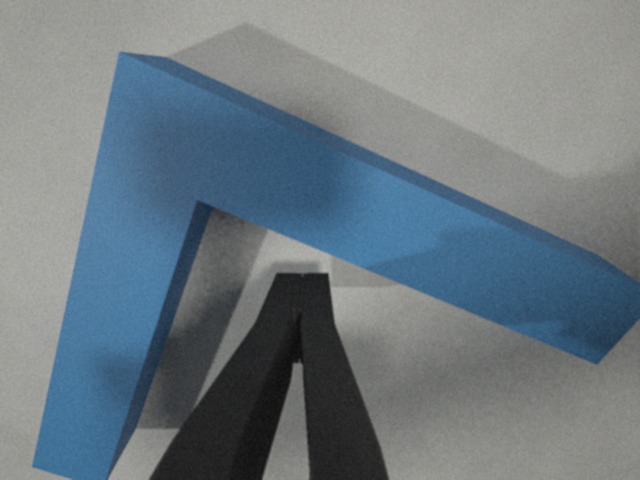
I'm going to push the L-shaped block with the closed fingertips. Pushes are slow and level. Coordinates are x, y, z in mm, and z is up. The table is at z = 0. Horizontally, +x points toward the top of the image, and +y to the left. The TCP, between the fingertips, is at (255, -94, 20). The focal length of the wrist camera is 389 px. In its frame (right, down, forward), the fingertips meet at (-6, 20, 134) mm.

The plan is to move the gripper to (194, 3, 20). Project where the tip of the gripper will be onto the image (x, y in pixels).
(70, 422)

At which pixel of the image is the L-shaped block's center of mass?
(257, 270)

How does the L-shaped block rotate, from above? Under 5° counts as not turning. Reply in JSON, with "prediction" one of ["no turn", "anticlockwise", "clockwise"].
{"prediction": "clockwise"}

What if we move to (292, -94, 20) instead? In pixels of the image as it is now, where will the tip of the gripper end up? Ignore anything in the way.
(301, 194)
